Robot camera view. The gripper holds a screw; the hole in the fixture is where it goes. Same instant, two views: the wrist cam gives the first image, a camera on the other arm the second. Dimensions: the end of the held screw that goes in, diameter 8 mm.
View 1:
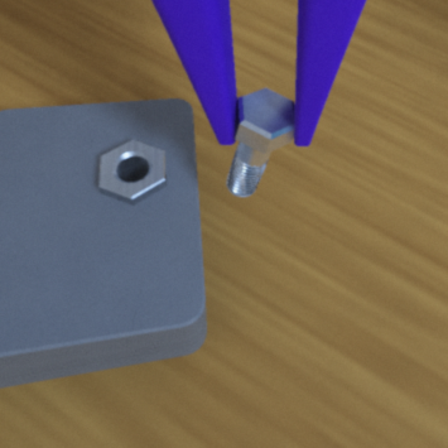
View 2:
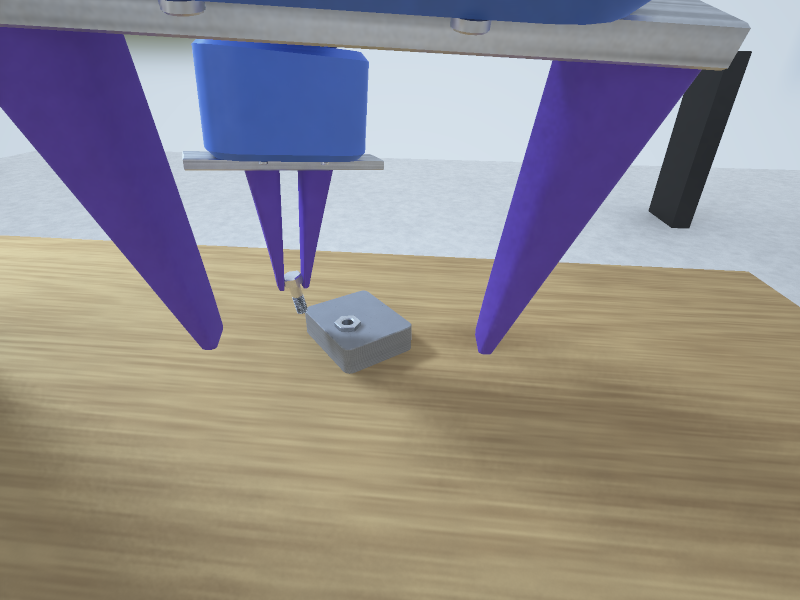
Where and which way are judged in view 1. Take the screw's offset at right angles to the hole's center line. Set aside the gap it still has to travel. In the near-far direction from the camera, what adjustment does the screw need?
Move it farther from the camera.

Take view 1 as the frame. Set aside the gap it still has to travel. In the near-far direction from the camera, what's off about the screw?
It's too near the camera.

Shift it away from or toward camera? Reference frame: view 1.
Away

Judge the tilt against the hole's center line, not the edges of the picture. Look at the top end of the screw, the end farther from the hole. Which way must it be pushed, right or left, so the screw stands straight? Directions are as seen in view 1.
Left

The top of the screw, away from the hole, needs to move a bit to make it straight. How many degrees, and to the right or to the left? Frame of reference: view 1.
9.3° to the left

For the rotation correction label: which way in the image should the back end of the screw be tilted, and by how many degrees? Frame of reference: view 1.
Left, 9.3°

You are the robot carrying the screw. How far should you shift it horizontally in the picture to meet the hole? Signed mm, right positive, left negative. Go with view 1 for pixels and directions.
-27 mm

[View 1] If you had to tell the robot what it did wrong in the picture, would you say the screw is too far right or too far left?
I'd say it's too far right.

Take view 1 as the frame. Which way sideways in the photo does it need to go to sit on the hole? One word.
left
